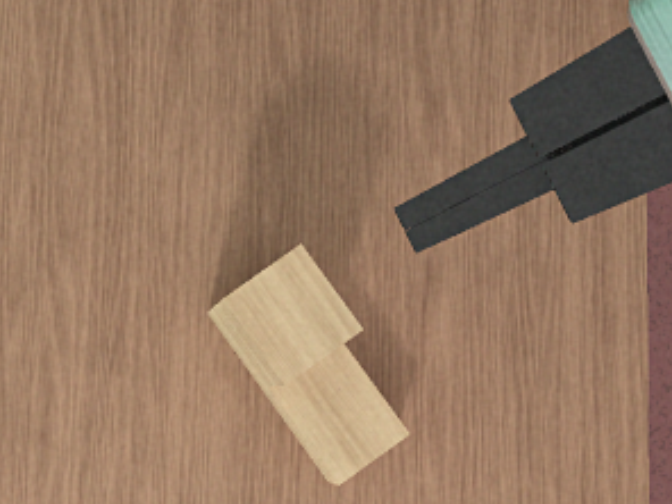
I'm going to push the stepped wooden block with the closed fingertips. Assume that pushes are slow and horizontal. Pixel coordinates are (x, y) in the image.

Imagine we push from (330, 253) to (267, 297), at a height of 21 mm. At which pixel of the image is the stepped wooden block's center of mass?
(295, 347)

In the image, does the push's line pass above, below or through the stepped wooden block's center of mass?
Above it

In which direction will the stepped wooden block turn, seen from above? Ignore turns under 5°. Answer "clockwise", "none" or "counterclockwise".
counterclockwise
